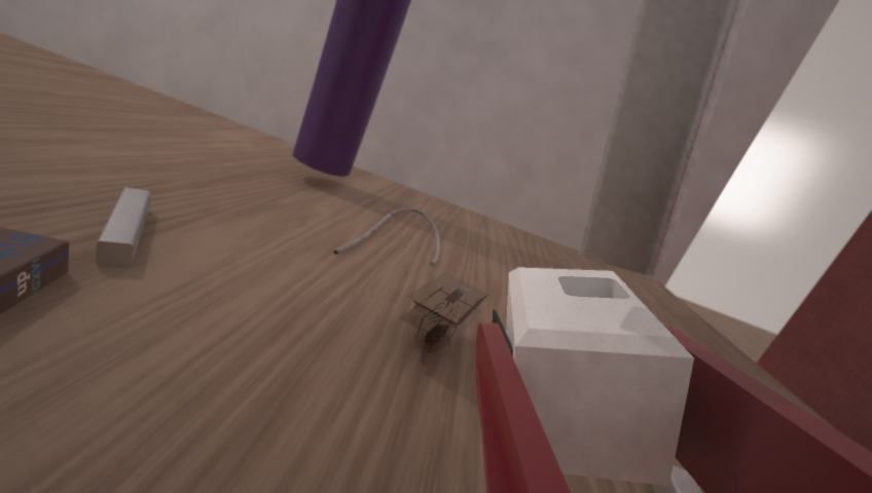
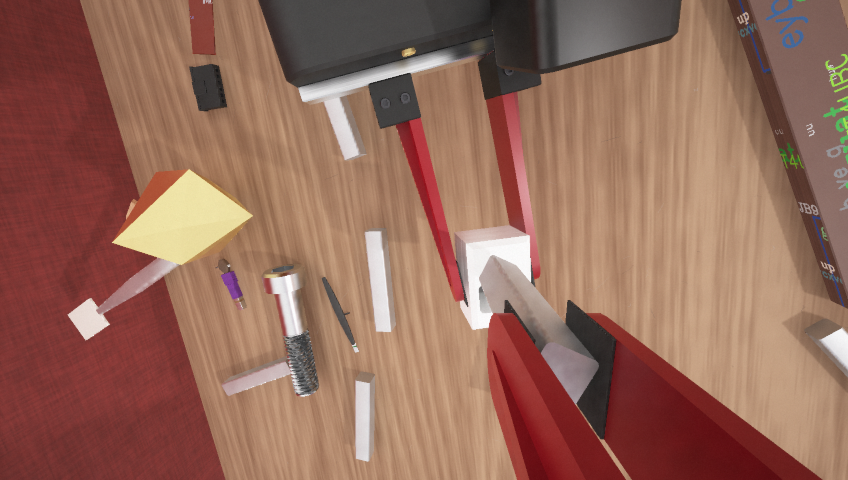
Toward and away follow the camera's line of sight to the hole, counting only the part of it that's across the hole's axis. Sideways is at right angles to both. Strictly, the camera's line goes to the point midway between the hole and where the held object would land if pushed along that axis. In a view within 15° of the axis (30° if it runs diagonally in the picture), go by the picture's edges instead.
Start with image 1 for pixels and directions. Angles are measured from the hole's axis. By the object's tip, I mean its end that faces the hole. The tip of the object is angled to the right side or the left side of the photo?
It is angled to the left side.
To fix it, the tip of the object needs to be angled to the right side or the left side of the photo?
It needs to be angled to the right side.
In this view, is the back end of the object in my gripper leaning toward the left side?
No
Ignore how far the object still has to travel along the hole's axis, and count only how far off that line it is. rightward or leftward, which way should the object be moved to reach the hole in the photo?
leftward
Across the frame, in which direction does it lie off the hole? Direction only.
right
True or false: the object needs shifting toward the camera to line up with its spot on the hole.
False
